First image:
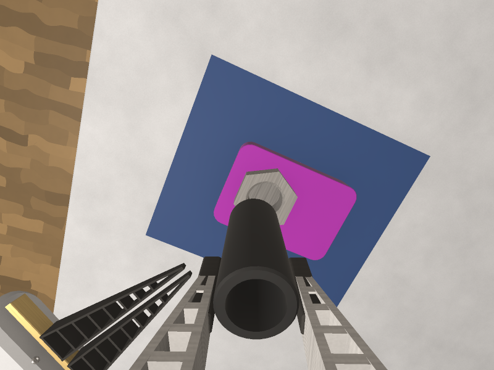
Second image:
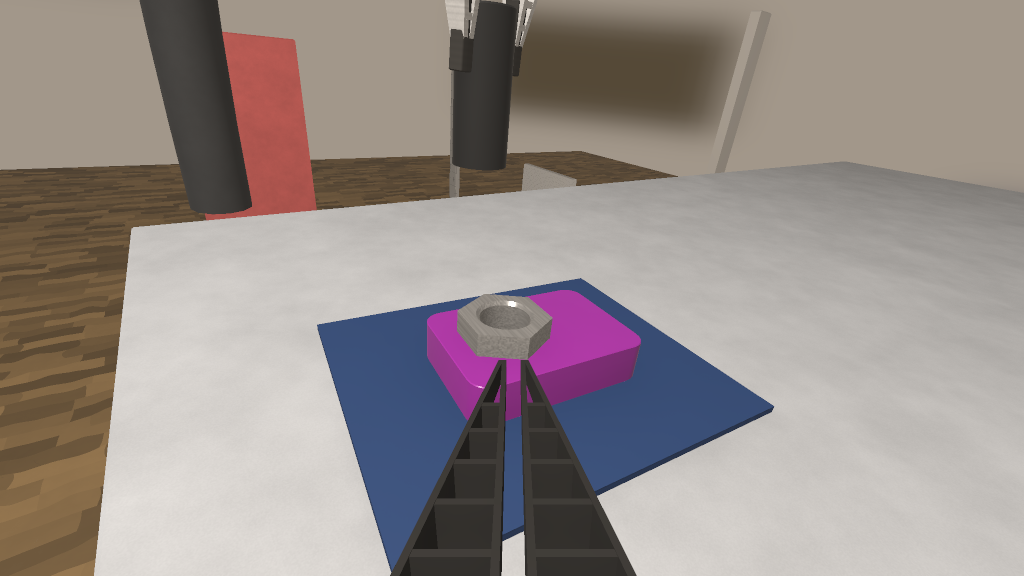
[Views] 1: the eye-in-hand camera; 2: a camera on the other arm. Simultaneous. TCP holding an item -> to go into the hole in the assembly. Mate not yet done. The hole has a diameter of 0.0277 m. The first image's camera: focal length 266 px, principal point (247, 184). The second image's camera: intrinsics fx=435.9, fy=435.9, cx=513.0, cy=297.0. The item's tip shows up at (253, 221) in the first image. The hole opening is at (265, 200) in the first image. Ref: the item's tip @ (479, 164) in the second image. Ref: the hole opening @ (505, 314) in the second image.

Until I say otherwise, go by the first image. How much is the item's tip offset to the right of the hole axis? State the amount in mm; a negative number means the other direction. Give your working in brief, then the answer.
Leading end at (253, 221), hole at (265, 200)
Gap along the axis ≈ 77.3 mm
Pushed straight in, it lands at (252, 183)
Its miss has a component of 11.1 px left
Scale that way ≈ 1.26 px/mm
Offset = 11.1 / 1.26 = 8.8 mm
Answer: -8.8
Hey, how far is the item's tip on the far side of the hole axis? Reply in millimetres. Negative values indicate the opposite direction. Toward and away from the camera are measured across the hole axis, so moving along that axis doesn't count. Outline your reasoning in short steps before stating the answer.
The first image: leading end at (253, 221), hole at (265, 200)
The second image: leading end at (479, 164), hole at (505, 314)
Let g be the gap along the axis, d the offset away from the first image's camera, and s the offset to the right in the first image
s ≈ -8.8 mm
In the first image it looks 9.5 mm out along the axis: 0.32 g + 0.95 d + 0.06 s = 9.5
In the second image it looks 67.2 mm out along the axis: 0.87 g - 0.24 d + 0.43 s = 67.2
Solving: g = 77.3 mm, d = -15.5 mm
Answer: -15.5
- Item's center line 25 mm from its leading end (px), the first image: (254, 245)
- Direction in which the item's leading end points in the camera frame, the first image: [0.01, -0.26, 0.97]
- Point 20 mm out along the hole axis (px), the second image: (508, 280)
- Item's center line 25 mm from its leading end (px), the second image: (481, 105)
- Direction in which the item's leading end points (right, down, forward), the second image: [-0.08, 0.89, 0.46]
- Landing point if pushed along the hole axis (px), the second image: (472, 311)
